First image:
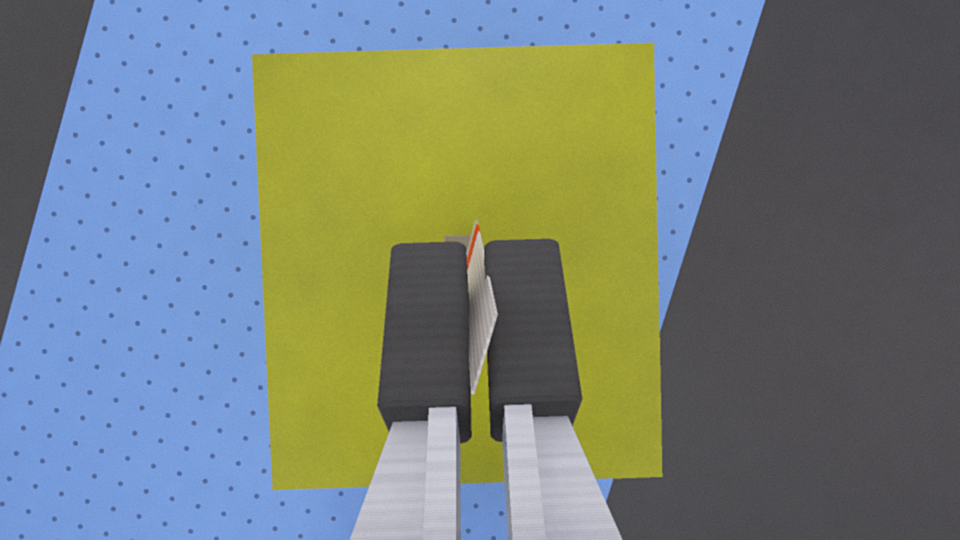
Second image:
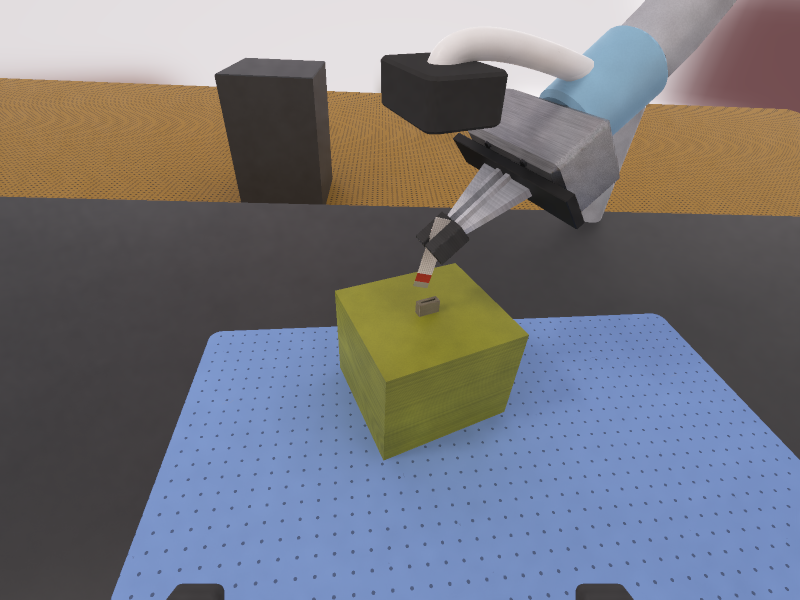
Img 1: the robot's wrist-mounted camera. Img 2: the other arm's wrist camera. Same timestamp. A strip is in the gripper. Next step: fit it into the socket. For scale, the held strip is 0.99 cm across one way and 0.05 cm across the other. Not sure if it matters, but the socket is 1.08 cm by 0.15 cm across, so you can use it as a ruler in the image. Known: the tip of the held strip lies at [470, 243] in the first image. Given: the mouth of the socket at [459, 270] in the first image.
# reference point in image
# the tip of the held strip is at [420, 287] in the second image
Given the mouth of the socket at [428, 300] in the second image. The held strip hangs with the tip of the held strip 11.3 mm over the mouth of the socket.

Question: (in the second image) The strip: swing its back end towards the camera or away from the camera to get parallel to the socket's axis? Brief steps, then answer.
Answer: Tip at [420, 287]
30 mm back along its center line: [433, 246]
If it were straight, that would be at [423, 247]
The difference has a component of 3.9 px away from the camera
At about 0.81 px/mm, that's 3.9 / 0.81 = 4.8 mm
Its back end leans asin(4.8 / 30) = 9° that way, so its tip points towards the camera
=> Towards
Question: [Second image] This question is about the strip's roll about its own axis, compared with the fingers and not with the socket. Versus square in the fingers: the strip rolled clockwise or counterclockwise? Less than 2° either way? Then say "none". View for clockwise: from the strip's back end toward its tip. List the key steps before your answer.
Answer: Across its tip, its midline runs from [413, 285] to [427, 288]
Square in the fingers, that would run from [413, 287] to [426, 287]
So it's rolled about 16° clockwise
=> Clockwise
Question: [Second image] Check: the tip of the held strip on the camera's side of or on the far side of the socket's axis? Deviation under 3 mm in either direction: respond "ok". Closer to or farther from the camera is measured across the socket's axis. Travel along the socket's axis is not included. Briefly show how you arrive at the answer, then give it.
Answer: Tip at [420, 287], socket at [428, 300]
Gap along the axis ≈ 11.3 mm
Pushed straight in, it lands at [419, 300]
Its miss has a component of 0.6 px towards the camera
Scale that way ≈ 0.9 px/mm
Offset = 0.6 / 0.9 = 0.7 mm
=> ok
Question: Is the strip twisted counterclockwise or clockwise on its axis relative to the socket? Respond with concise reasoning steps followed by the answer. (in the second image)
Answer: Across its tip, its midline runs from [413, 285] to [427, 288]
Matched to the socket, that would run from [413, 287] to [426, 287]
So it's rolled about 16° clockwise
=> Clockwise
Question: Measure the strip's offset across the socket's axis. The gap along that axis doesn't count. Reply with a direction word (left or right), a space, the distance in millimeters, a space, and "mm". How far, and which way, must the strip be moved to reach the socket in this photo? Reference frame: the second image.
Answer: right 6.2 mm
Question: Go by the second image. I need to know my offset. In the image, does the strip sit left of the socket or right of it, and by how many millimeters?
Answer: Left of it, 6.2 mm
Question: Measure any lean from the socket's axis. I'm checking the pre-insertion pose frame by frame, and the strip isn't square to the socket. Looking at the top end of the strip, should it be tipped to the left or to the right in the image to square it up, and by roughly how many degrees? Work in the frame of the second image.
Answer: To the left, about 12°
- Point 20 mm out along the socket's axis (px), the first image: [456, 275]
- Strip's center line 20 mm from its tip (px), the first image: [474, 274]
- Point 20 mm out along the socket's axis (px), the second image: [430, 276]
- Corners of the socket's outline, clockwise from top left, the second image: [420, 301], [434, 298], [435, 299], [421, 303]
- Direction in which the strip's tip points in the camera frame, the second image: [-0.26, 0.84, 0.48]
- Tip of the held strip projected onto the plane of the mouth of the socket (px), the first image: [470, 244]
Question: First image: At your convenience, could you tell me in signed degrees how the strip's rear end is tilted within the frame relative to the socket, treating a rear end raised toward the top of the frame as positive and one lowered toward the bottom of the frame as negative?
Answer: -15°
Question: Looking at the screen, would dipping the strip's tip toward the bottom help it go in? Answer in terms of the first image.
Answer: Yes
